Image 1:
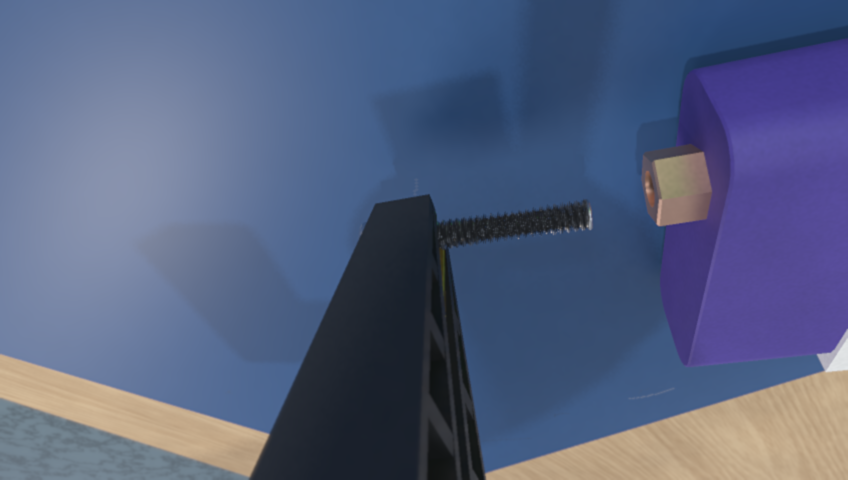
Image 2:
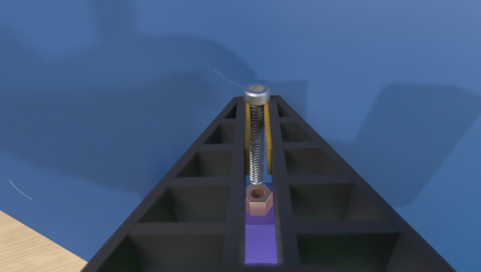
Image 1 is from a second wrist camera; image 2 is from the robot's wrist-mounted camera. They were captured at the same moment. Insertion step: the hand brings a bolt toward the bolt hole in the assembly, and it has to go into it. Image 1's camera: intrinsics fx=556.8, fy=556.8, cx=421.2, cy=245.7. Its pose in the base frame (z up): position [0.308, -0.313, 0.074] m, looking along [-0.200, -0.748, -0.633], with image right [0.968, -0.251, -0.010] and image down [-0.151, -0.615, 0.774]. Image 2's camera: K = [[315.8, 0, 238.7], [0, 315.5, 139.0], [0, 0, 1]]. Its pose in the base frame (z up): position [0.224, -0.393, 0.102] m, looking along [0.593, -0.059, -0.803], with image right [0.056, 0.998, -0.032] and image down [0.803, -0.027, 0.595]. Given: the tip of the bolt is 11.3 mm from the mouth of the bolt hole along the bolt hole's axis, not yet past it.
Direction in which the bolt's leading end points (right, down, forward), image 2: [0.03, 0.80, 0.59]
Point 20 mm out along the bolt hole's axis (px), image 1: [539, 207]
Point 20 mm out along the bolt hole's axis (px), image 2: [256, 159]
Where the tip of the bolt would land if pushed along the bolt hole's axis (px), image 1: [654, 203]
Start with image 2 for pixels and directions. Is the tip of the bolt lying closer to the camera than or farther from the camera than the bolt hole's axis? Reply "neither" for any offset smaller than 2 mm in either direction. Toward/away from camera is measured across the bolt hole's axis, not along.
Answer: Closer
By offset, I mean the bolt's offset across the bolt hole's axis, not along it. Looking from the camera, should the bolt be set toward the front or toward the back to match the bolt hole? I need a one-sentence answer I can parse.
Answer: It should be set toward the back.
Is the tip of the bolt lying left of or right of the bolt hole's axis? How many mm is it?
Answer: Left, 0.2 mm
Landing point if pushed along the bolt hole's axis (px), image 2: [257, 198]
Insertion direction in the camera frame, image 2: [0.06, 0.80, 0.59]
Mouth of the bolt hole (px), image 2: [257, 192]
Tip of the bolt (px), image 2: [256, 180]
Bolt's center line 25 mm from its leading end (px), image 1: [456, 232]
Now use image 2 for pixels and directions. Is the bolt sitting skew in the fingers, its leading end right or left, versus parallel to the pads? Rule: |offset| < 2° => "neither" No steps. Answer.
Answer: neither
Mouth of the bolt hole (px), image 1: [649, 189]
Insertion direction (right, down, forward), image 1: [0.97, -0.15, -0.20]
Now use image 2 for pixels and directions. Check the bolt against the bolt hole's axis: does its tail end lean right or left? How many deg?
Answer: Right, 1°
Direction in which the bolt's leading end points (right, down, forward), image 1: [0.97, -0.13, -0.18]
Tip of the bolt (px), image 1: [590, 214]
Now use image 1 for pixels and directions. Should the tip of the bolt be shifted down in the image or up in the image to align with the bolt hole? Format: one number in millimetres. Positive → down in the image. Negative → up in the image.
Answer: -2.8
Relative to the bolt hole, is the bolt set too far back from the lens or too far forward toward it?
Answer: Too far forward toward the lens, 2.2 mm.
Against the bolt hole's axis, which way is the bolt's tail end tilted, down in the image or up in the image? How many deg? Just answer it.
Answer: Up, 1°
